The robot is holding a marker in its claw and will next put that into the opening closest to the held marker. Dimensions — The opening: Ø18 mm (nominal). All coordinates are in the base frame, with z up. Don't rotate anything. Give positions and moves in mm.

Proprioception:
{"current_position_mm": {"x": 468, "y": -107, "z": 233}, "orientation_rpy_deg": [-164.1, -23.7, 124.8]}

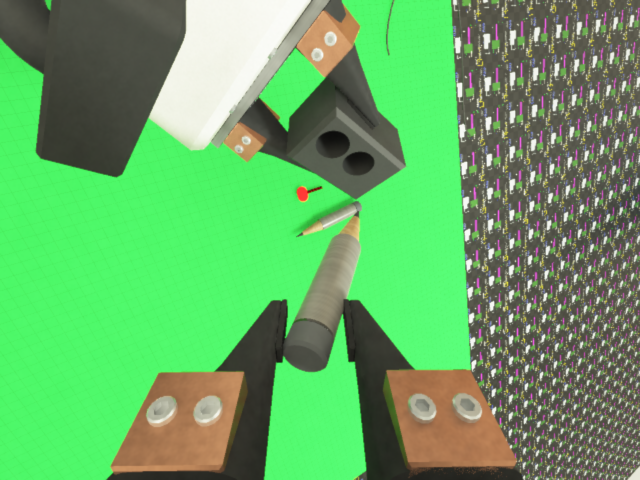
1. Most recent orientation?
[-164.1, -23.7, 124.8]
